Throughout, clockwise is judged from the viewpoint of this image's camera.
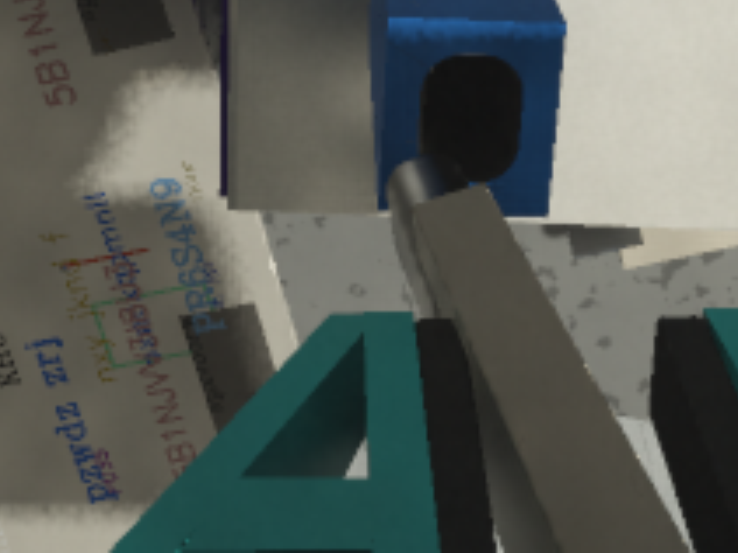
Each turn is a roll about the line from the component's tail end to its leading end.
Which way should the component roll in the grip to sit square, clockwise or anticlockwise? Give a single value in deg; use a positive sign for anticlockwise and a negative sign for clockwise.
-7.3

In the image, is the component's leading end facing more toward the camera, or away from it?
away
